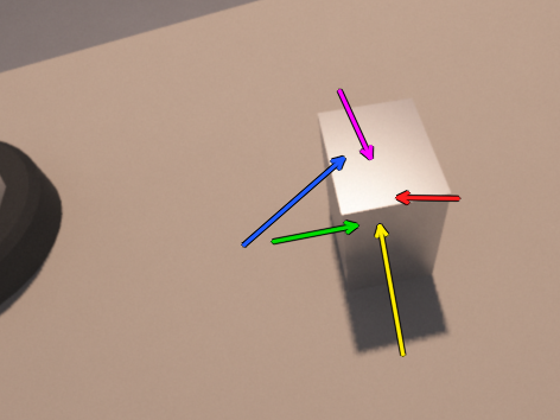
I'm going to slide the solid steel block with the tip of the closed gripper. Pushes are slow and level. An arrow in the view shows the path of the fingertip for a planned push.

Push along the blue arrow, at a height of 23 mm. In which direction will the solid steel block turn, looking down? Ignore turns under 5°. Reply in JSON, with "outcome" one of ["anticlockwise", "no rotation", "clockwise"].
{"outcome": "clockwise"}
